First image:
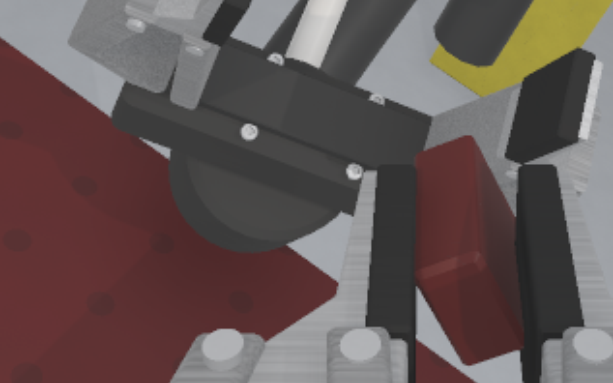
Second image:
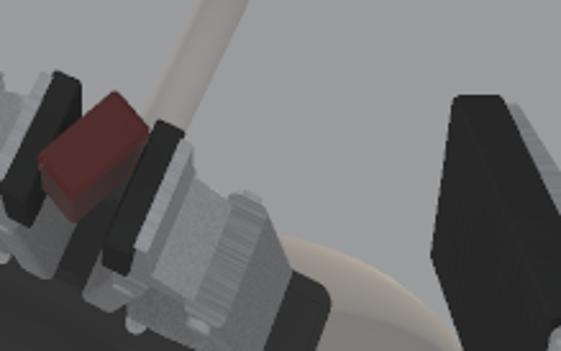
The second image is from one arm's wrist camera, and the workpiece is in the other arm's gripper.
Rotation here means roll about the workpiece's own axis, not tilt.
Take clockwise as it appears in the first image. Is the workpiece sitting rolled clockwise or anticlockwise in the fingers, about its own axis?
Anticlockwise
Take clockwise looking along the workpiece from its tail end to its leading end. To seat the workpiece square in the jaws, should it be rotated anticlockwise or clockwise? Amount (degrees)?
Clockwise, 24°
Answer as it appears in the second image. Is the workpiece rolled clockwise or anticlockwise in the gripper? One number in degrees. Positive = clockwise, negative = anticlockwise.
+24
